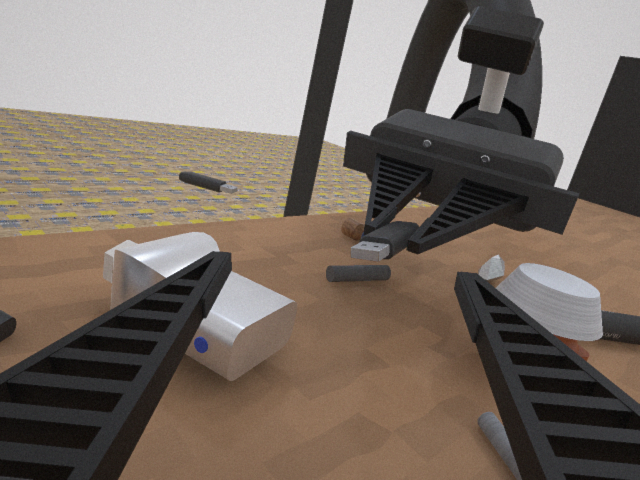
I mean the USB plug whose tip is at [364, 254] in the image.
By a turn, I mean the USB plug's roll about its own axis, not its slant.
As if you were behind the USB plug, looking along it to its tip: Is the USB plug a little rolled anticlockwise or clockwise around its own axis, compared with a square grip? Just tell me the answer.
Clockwise
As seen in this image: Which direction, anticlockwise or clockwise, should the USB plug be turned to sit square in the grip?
Clockwise
